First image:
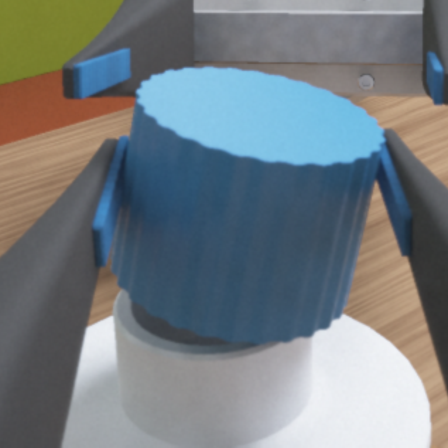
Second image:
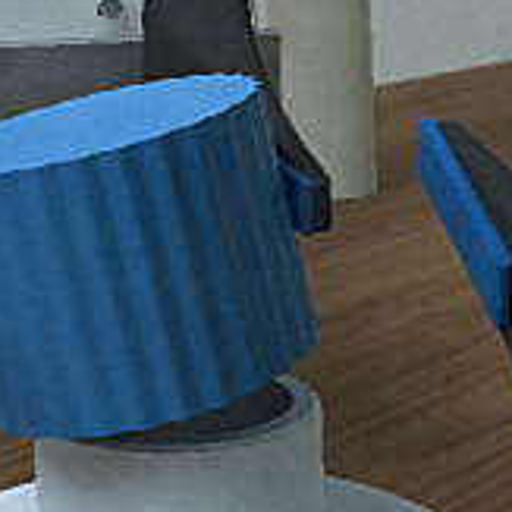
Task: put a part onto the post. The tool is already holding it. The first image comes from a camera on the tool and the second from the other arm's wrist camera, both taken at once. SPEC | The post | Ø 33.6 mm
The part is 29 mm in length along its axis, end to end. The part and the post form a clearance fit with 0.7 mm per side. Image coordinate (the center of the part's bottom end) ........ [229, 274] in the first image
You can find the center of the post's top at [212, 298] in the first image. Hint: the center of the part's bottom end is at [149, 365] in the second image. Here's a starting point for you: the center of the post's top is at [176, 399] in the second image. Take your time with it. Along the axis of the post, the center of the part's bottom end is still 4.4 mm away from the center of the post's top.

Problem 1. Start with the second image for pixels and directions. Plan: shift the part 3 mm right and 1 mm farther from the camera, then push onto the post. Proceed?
No. Tilt the part's top 12° right and 2° farther from the camera, pivoting on its lower end. Then make that move, and guide it straight on.
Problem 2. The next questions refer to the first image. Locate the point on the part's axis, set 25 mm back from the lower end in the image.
[256, 136]
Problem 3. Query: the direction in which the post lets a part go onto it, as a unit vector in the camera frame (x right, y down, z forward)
[0.03, 0.96, 0.29]
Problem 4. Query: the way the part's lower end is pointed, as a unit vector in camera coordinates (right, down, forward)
[-0.18, 0.95, 0.27]
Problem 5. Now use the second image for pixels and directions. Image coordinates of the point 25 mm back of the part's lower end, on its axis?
[98, 159]
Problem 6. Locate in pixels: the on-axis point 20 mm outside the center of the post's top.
[171, 230]
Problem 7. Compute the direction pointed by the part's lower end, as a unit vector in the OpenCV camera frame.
[0.24, 0.97, 0.09]
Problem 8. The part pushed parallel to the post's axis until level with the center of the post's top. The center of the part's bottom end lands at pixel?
[150, 402]
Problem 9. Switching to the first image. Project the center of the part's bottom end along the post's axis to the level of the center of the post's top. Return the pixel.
[230, 297]
